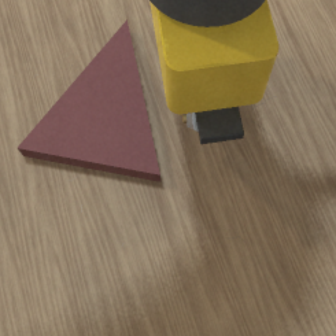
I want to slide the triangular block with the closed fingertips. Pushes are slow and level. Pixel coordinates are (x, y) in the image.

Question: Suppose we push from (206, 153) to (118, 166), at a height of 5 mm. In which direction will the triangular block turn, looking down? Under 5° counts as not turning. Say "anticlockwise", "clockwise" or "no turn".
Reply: clockwise

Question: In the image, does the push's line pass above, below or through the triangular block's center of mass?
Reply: Below it

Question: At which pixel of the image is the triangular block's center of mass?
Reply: (103, 115)

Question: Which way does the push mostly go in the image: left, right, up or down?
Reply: left
